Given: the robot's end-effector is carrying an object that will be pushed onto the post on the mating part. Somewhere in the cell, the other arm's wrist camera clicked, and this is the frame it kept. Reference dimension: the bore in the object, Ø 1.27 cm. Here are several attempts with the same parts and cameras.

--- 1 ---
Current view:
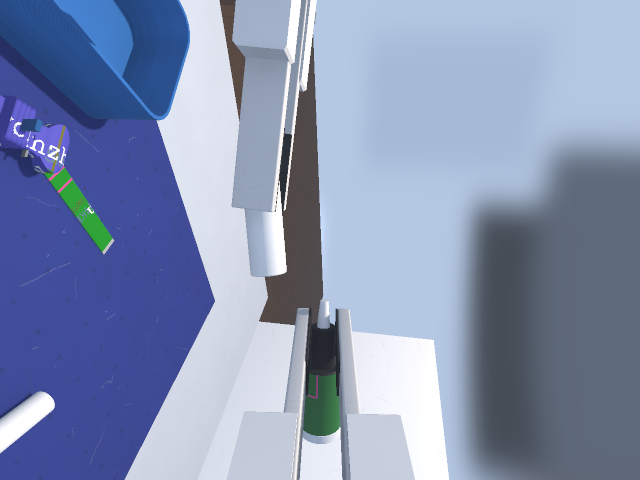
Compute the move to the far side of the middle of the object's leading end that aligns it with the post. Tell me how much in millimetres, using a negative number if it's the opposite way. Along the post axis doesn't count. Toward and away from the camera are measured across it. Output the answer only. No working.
-4.8
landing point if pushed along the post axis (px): (268, 296)
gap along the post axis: 10.0 mm

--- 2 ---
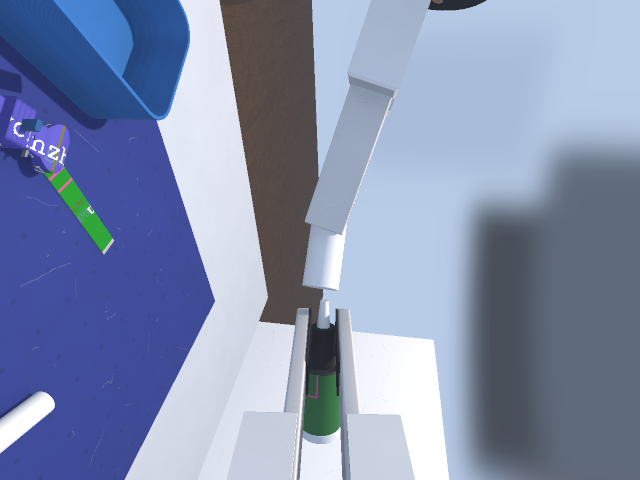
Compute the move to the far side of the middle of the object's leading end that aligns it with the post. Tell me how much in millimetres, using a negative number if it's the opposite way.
-1.4
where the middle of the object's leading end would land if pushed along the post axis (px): (319, 299)
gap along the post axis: 4.9 mm
